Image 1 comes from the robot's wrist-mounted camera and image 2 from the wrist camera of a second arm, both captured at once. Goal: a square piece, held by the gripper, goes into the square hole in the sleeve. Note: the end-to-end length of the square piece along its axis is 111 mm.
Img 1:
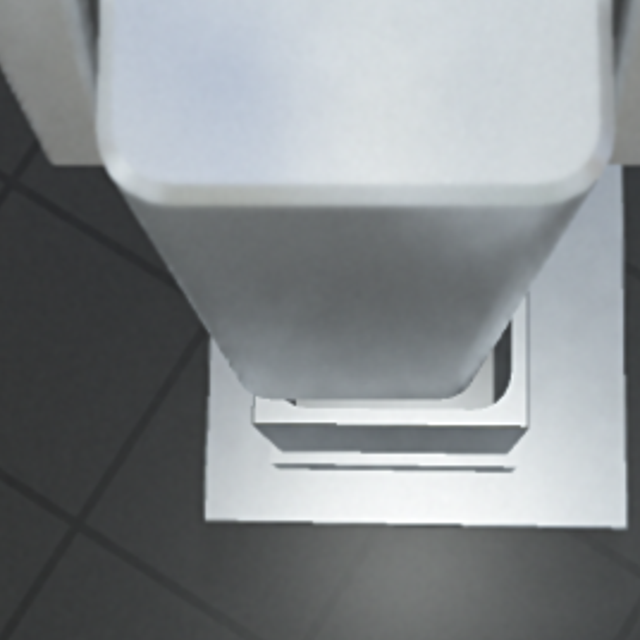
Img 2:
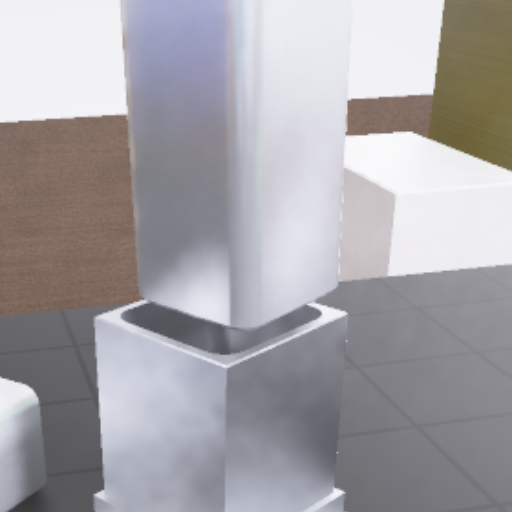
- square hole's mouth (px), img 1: x=391, y=290
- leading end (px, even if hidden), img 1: x=355, y=281
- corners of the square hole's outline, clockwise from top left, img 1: x=275, y=174, x=511, y=175, x=511, y=410, x=269, y=407
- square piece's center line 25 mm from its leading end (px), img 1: x=355, y=242
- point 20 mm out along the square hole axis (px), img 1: x=389, y=261
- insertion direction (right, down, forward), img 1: [0.04, 0.16, 0.99]
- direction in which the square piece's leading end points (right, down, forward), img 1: [0.00, 0.16, 0.99]
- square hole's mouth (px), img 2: x=220, y=314
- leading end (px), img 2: x=237, y=293
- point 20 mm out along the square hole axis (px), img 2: x=221, y=226
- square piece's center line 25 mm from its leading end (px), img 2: x=237, y=182
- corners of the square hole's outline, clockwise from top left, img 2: x=109, y=316, x=216, y=277, x=332, y=312, x=225, y=359
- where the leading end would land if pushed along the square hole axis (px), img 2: x=237, y=308
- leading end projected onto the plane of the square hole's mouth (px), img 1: x=356, y=286
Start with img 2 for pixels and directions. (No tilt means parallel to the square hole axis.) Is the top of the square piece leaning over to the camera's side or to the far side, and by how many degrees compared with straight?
To the camera's side, 2 degrees.
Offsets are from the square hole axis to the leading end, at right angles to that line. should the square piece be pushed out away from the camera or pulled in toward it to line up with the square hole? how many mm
pulled in toward the camera, 3.6 mm
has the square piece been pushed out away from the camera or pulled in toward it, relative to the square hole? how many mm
pushed out away from the camera, 3.6 mm
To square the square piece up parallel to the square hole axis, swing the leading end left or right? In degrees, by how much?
left, 2 degrees
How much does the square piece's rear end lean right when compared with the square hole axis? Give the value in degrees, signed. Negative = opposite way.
-2
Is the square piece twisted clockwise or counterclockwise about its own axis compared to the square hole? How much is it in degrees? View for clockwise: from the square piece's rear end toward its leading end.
counterclockwise, 1 degree
